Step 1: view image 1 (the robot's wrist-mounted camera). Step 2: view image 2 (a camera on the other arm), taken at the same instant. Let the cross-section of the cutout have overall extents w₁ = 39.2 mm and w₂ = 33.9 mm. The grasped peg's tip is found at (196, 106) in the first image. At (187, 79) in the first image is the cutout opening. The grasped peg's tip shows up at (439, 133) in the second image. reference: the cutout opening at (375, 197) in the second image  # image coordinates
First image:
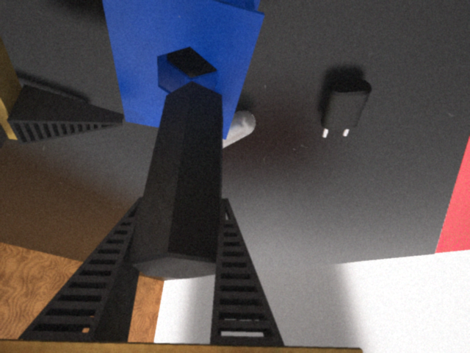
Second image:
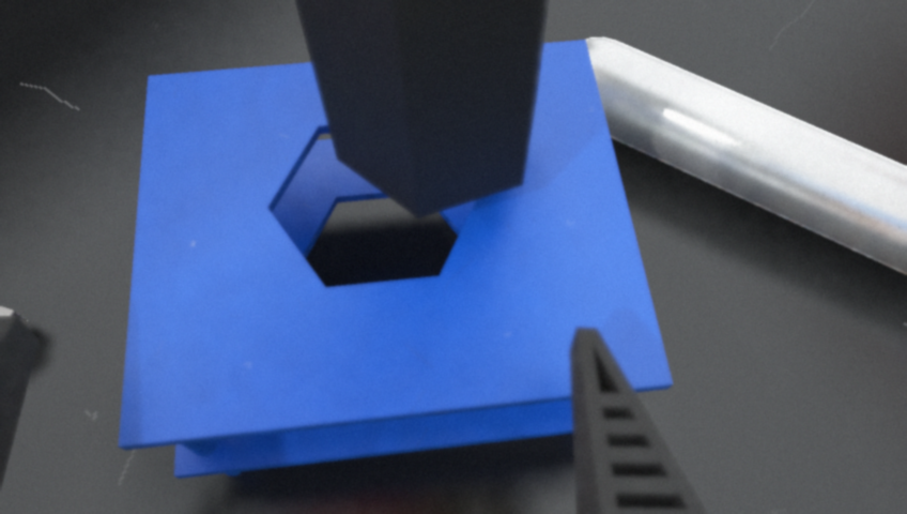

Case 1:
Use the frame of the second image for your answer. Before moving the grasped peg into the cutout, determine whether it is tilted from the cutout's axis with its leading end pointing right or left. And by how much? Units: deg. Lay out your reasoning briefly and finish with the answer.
Leading end at (439, 133)
20 mm back along its center line: (434, 52)
If it were straight, that would be at (438, 56)
The difference has a component of 3.2 px left
At about 6.47 px/mm, that's 3.2 / 6.47 = 0.5 mm
Its back end leans asin(0.5 / 20) = 1° that way, so its leading end points right
Answer: right, 1°
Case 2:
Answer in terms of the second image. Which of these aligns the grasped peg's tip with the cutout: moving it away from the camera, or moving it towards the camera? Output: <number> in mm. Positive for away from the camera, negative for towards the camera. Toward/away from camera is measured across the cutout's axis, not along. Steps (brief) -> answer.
The second image: leading end at (439, 133), cutout at (375, 197)
The first image: leading end at (196, 106), cutout at (187, 79)
Let g be the gap along the axis, d the offset away from the second image's camera, and s the offset to the right in the second image
s ≈ 12.3 mm
In the second image it looks 9.6 mm out along the axis: 0.52 g + 0.85 d - 0.08 s = 9.6
In the first image it looks 13.8 mm out along the axis: 0.59 g - 0.08 d + 0.8 s = 13.8
Solving: g = 7.8 mm, d = 7.7 mm
Answer: -7.7
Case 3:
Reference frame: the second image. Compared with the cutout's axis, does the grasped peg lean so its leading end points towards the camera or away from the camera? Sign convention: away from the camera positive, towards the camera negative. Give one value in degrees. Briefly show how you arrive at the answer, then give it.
If it were straight, the grasped peg would be seen about 36° from end-on
It's seen about 38° from end-on
Its back end leans 38 - 36 = 2° away from the camera, so its leading end points towards the camera
Answer: -2
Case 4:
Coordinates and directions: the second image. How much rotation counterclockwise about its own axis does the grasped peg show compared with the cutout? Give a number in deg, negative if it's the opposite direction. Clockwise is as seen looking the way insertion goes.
13
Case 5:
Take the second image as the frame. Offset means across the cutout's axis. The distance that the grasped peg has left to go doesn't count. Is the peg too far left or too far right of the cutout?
right
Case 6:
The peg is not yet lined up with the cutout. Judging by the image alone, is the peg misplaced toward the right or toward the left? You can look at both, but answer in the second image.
Toward the right
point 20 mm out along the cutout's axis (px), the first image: (182, 101)
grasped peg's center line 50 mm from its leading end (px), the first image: (188, 173)
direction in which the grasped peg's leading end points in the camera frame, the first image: [-0.02, -0.83, 0.56]
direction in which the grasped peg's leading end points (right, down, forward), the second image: [0.02, 0.47, 0.88]
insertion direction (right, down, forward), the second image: [-0.01, 0.44, 0.90]
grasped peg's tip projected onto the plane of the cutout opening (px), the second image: (439, 156)
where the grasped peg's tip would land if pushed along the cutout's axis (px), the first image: (197, 98)
